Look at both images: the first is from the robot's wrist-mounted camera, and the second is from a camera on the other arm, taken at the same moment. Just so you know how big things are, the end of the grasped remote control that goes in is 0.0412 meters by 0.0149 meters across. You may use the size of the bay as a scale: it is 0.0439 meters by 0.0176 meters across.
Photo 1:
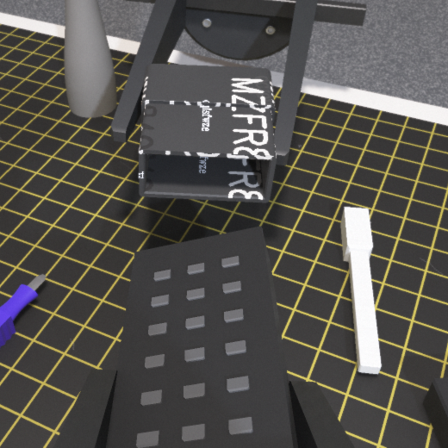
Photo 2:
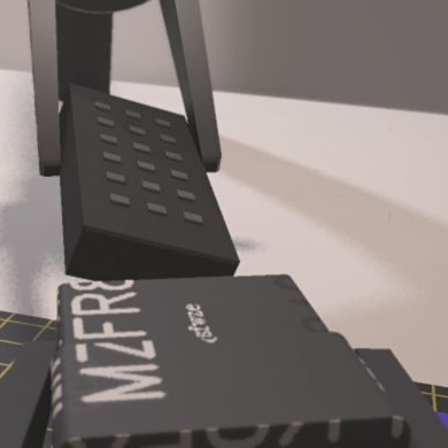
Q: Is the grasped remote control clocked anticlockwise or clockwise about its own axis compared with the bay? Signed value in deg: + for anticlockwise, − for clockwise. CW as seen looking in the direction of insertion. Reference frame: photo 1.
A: +17

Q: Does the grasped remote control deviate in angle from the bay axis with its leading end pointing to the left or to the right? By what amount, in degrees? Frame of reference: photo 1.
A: Left, 1°

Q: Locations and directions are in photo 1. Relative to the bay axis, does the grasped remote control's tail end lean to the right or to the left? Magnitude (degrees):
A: Right, 1°

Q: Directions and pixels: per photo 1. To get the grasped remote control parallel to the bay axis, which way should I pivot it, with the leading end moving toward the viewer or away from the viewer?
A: Toward

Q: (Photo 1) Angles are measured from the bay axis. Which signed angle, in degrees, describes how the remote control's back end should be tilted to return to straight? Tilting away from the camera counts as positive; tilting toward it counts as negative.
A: +12°

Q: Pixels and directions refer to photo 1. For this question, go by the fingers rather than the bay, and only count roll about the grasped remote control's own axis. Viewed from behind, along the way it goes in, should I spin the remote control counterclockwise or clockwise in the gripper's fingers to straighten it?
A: clockwise

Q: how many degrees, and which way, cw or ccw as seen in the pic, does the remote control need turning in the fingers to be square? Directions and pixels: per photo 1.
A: 17° cw

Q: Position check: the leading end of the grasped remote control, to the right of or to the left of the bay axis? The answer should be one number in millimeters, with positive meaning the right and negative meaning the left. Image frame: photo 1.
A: -0.5

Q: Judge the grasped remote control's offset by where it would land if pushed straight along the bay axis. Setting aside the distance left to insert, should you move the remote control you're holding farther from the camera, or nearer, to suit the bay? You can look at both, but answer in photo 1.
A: Nearer

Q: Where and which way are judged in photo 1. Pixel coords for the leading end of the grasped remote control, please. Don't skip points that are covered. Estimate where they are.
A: (202, 256)

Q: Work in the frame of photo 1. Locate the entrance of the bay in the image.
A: (205, 177)

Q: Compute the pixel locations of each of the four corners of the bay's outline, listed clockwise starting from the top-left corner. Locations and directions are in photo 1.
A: (144, 154), (269, 160), (263, 198), (145, 192)

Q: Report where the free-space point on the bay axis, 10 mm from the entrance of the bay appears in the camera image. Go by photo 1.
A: (205, 195)

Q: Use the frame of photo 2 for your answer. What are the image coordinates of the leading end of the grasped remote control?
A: (154, 270)

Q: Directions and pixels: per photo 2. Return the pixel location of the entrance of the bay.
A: (175, 328)

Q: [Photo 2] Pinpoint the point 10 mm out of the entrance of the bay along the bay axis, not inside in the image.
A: (168, 307)

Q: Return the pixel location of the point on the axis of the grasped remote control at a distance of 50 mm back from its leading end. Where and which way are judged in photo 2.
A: (133, 174)

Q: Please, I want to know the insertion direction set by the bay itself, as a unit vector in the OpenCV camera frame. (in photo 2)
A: [0.15, 0.24, -0.96]

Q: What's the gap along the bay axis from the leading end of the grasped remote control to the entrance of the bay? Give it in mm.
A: 37.0 mm

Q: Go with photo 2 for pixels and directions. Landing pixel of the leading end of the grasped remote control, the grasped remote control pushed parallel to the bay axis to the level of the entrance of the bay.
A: (177, 339)

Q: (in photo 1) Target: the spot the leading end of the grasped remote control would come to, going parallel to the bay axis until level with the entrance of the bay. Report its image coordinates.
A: (204, 182)

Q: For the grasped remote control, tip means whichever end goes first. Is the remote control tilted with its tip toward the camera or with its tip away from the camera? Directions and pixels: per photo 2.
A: It's tilted 11° with its tip away from the camera.

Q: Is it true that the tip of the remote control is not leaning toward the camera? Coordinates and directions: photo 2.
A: Yes
